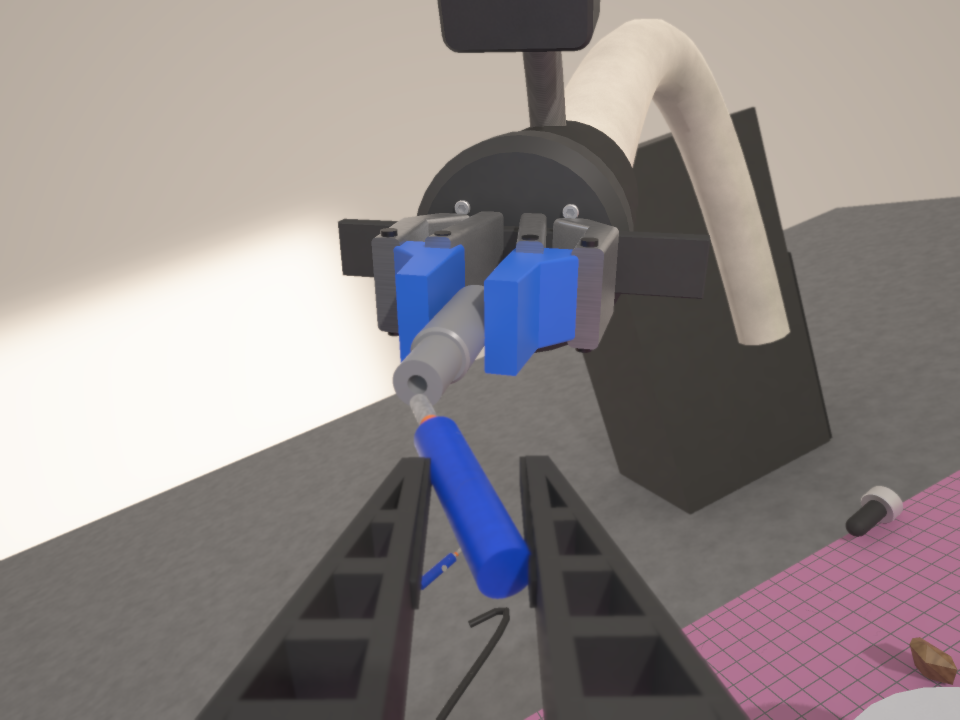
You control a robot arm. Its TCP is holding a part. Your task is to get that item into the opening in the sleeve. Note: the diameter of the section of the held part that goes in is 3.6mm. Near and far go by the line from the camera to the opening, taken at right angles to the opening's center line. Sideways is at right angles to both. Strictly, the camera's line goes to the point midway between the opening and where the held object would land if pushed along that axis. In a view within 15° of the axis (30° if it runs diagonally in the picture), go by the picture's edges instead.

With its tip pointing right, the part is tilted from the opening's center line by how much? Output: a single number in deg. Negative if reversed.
-27
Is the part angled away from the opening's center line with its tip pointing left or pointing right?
left
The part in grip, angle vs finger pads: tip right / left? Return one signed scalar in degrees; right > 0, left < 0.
-18
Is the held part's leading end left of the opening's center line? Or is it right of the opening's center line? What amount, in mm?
right, 2.3 mm
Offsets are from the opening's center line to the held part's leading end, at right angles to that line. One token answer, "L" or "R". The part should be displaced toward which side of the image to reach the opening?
L
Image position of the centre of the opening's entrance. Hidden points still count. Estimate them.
(417, 384)
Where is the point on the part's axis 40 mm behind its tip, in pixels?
(488, 538)
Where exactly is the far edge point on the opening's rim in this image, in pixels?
(412, 391)
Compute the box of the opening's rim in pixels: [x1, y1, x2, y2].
[407, 375, 427, 394]
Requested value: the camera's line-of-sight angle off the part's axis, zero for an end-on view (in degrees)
31 deg
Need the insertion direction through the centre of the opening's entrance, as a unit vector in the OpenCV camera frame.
[0.25, -0.38, 0.89]
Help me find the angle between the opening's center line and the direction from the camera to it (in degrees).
32 deg
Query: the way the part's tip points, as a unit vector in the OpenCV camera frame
[-0.31, -0.40, 0.86]
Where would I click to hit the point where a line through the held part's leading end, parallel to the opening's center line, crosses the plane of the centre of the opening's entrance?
(431, 386)
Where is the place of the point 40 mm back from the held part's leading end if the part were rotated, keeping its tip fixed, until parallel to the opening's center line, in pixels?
(319, 534)
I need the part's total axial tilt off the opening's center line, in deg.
33 deg
